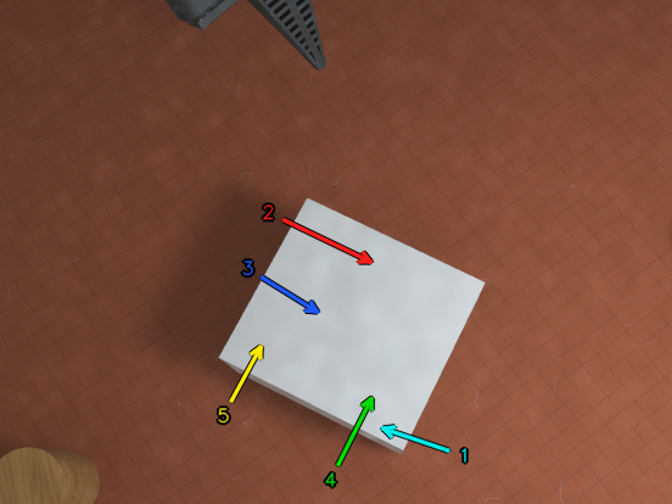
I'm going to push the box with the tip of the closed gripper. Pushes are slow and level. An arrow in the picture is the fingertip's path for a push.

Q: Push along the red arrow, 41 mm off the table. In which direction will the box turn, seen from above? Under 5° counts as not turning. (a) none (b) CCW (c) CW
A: c
